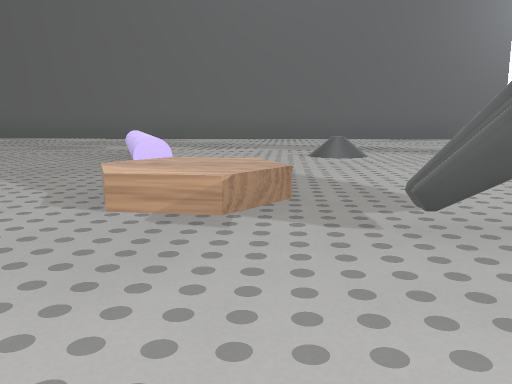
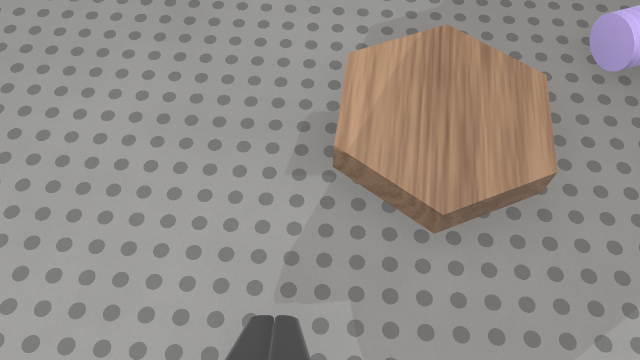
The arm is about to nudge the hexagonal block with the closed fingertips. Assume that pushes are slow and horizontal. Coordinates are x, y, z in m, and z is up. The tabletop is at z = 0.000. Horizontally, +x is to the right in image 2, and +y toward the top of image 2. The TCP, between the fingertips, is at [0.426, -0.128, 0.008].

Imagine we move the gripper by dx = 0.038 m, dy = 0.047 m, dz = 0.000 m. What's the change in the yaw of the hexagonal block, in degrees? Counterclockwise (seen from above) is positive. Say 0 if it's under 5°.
0
